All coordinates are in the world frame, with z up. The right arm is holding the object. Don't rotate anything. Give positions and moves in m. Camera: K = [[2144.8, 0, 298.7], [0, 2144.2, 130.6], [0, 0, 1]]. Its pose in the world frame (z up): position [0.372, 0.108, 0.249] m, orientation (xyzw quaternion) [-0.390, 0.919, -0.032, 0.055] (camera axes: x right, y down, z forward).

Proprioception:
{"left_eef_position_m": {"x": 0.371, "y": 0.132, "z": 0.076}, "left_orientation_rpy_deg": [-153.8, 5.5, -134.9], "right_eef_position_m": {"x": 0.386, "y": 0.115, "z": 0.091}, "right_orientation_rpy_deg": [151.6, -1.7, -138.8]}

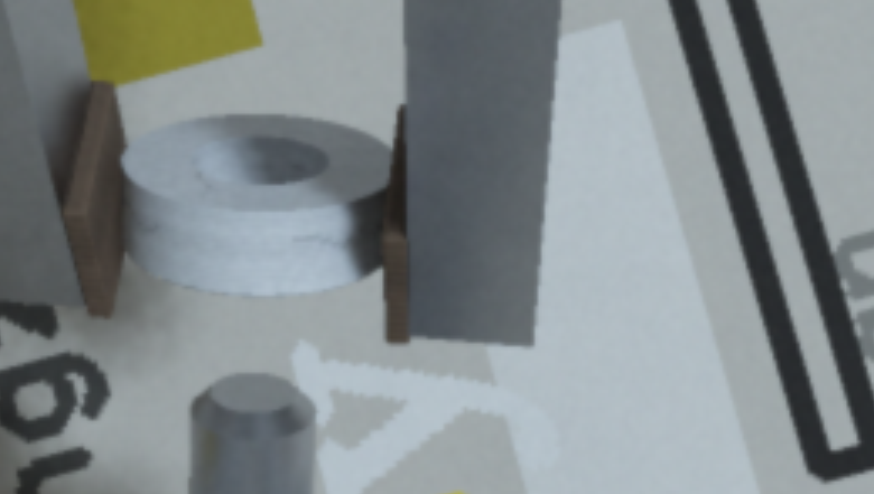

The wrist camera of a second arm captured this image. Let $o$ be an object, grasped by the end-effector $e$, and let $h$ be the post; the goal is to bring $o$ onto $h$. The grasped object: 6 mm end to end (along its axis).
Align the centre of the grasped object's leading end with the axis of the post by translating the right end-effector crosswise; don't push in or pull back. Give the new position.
{"x": 0.386, "y": 0.115, "z": 0.092}
